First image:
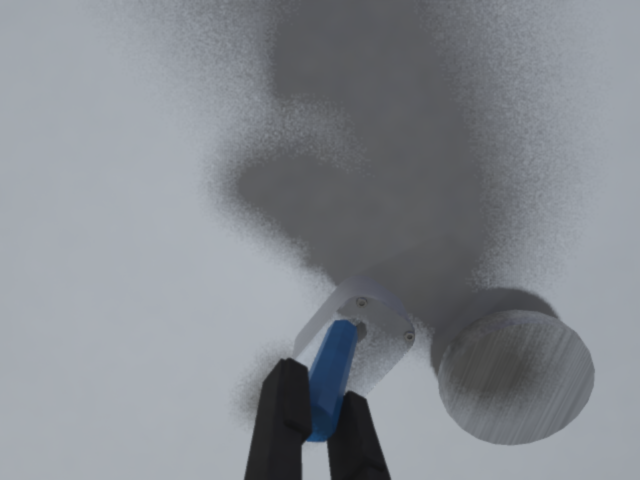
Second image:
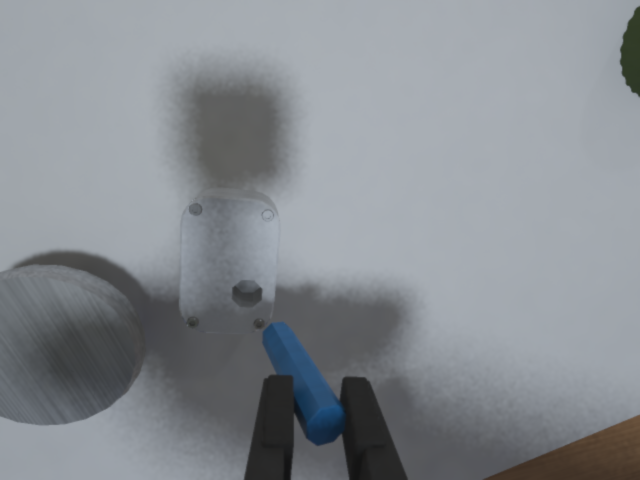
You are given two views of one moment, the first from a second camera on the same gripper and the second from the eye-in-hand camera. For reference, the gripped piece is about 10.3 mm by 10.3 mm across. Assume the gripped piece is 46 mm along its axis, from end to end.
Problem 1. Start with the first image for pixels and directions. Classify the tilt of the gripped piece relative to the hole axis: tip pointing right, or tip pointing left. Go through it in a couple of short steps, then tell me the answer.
Tip at [343, 332]
30 mm back along its center line: [326, 382]
If it were straight, that would be at [349, 390]
The difference has a component of 22.0 px left
At about 3.6 px/mm, that's 22.0 / 3.6 = 6.1 mm
Its tail end leans asin(6.1 / 30) = 12° that way, so its tip points right
Answer: right
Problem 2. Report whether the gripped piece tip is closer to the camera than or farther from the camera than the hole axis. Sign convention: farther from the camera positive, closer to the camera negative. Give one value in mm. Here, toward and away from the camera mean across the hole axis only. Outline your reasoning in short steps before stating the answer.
The first image: tip at [343, 332], hole at [352, 331]
The second image: tip at [276, 335], hole at [247, 293]
Let g be the gap along the axis, d the offset away from the first image's camera, and s the offset to the right in the first image
s ≈ -3.8 mm
In the first image it looks 0.0 mm out along the axis: 0.52 g + 0.85 d + 0.02 s = 0.0
In the second image it looks 13.9 mm out along the axis: 0.42 g - 0.63 d + 0.65 s = 13.9
Solving: g = 20.4 mm, d = -12.4 mm
Answer: -12.4
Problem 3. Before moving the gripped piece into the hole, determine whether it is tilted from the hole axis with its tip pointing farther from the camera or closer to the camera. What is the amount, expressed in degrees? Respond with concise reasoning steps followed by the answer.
Tip at [343, 332]
30 mm back along its center line: [326, 382]
If it were straight, that would be at [349, 390]
The difference has a component of 8.7 px closer to the camera
At about 3.04 px/mm, that's 8.7 / 3.04 = 2.9 mm
Its tail end leans asin(2.9 / 30) = 6° that way, so its tip points farther from the camera
Answer: 6° farther
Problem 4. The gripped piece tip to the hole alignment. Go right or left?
right
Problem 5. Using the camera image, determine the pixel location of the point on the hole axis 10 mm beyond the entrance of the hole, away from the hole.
[354, 344]
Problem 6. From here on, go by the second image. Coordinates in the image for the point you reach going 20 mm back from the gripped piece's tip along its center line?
[293, 365]
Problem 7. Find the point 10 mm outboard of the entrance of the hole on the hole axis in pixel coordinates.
[246, 305]
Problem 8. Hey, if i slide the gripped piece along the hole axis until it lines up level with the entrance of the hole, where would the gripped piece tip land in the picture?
[274, 308]
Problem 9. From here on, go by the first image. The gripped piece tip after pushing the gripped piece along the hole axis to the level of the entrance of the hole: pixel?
[340, 306]
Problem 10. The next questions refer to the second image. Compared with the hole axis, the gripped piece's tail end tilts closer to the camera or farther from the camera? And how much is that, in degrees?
4° closer
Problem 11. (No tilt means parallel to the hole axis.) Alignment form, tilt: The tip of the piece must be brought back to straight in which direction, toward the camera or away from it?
The tip must be brought back 4° toward the camera.
